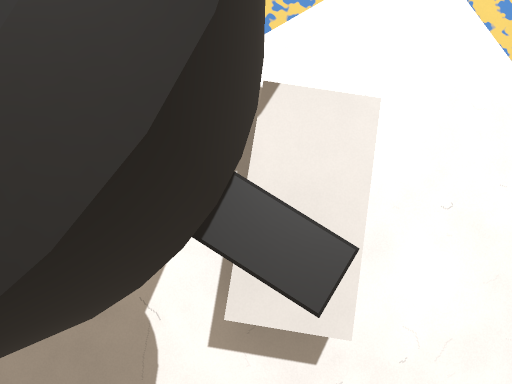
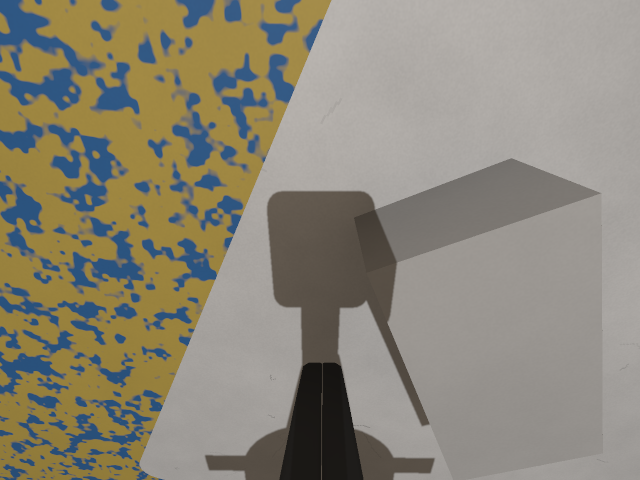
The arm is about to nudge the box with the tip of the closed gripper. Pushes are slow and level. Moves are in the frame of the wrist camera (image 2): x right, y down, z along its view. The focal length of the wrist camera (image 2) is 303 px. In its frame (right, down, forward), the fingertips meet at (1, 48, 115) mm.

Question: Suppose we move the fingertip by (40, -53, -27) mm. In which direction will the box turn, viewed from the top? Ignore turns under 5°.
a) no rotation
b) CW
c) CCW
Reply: b
